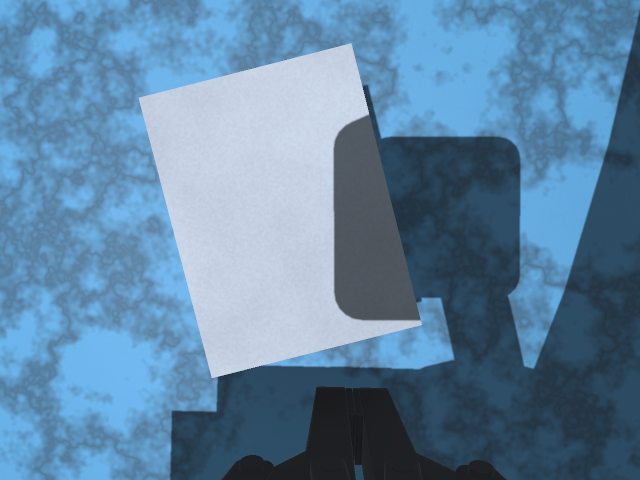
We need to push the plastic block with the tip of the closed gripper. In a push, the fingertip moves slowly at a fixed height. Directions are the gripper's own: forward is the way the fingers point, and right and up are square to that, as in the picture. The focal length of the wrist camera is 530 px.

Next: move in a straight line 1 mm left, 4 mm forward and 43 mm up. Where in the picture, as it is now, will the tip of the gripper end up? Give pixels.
(352, 253)

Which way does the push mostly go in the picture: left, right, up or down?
up

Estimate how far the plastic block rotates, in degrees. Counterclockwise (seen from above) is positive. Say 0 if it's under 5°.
11

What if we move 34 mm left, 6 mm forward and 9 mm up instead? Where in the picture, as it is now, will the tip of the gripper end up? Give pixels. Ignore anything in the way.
(232, 370)

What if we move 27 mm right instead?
(448, 413)

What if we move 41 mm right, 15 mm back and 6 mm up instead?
(524, 419)
